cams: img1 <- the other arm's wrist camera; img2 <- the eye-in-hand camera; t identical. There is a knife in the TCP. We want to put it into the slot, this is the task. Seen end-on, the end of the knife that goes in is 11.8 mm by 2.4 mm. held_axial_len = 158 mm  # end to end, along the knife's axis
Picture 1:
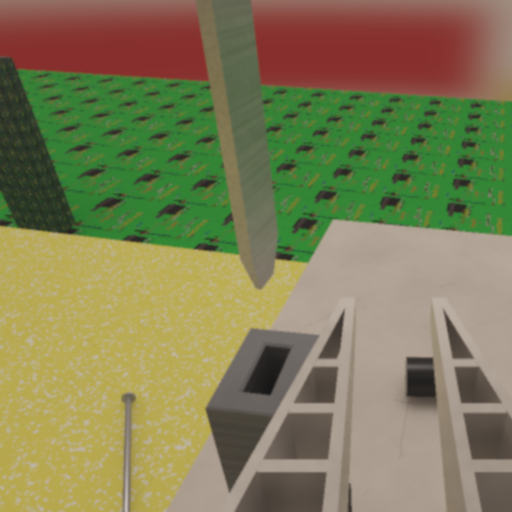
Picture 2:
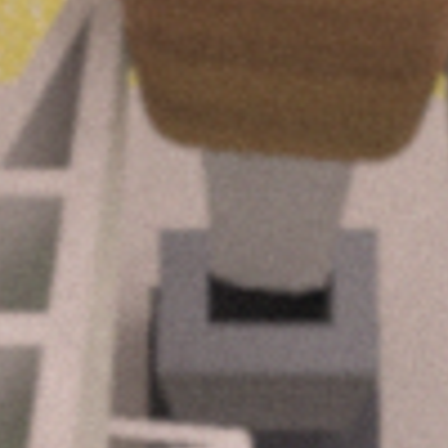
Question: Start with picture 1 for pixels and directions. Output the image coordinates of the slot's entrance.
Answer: (267, 367)
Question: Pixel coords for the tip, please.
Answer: (265, 281)
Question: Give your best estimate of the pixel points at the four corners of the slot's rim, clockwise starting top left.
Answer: (265, 344), (291, 346), (270, 393), (241, 390)
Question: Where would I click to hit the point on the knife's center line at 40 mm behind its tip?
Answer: (233, 57)
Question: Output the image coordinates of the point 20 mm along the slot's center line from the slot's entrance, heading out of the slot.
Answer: (255, 295)
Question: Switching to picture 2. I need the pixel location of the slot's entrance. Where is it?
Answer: (268, 298)
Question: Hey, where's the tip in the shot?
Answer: (269, 282)
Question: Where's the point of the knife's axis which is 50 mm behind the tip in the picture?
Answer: (277, 169)
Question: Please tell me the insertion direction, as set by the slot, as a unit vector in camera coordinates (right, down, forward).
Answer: [0.00, 0.33, 0.94]
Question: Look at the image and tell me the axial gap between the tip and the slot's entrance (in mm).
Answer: 24 mm
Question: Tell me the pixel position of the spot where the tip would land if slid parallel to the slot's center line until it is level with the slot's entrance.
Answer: (267, 318)
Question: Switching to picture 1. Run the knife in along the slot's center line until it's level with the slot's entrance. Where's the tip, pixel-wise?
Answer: (278, 369)
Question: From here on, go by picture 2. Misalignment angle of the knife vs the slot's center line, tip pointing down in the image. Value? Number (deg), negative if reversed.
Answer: 0
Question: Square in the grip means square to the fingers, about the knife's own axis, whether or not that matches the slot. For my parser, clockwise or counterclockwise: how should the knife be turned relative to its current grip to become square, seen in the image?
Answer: counterclockwise
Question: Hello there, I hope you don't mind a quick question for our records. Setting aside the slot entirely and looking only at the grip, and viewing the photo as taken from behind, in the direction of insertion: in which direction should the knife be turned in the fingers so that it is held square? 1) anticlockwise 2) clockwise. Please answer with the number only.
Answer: 1
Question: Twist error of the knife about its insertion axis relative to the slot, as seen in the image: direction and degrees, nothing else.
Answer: clockwise 5°
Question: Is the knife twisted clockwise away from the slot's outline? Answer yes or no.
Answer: Yes
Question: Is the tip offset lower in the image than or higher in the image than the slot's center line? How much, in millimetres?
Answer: lower, 2 mm
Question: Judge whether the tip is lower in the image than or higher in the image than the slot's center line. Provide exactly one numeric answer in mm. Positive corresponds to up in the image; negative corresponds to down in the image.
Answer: -2
